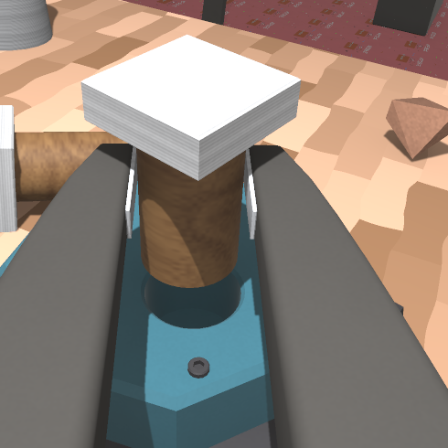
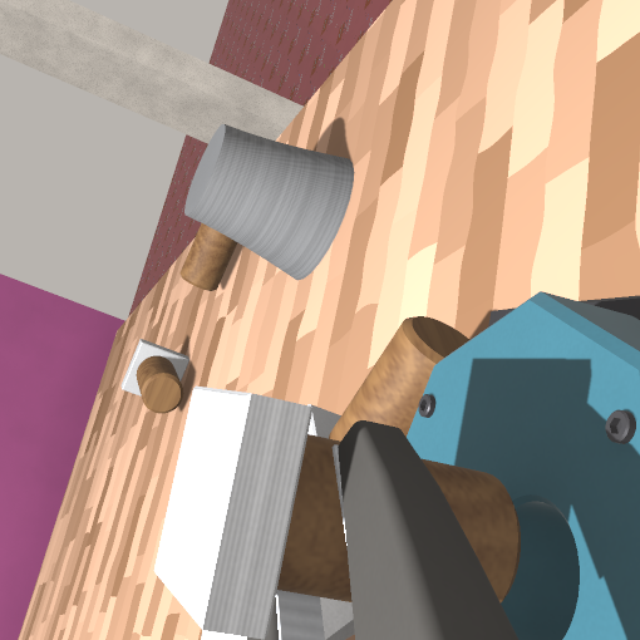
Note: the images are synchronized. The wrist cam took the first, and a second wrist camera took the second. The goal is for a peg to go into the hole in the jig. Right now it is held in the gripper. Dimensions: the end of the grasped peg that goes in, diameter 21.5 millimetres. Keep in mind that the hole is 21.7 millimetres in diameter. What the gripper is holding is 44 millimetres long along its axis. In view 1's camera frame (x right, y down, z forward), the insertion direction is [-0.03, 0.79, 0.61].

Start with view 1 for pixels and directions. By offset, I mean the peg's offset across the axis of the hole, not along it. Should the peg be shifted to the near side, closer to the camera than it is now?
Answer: Yes

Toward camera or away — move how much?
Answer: 4.2 mm toward the camera.

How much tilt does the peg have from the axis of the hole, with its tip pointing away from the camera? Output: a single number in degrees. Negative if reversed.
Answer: 0

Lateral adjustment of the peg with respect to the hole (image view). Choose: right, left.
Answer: Right

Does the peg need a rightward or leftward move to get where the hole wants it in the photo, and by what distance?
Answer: Rightward, 0.9 mm
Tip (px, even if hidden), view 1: (189, 258)
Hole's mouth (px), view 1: (192, 288)
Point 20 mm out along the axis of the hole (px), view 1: (194, 220)
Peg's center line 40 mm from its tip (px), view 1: (192, 100)
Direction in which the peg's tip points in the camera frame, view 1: [-0.03, 0.79, 0.61]
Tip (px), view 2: (482, 547)
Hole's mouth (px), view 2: (525, 576)
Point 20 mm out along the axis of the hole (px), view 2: (401, 553)
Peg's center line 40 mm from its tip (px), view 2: (226, 497)
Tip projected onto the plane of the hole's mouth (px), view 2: (514, 553)
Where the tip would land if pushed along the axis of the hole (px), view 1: (189, 275)

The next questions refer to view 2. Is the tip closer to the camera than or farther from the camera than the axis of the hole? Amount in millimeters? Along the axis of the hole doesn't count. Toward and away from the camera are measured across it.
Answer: Farther, 3.2 mm

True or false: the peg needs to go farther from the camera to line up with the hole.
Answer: False
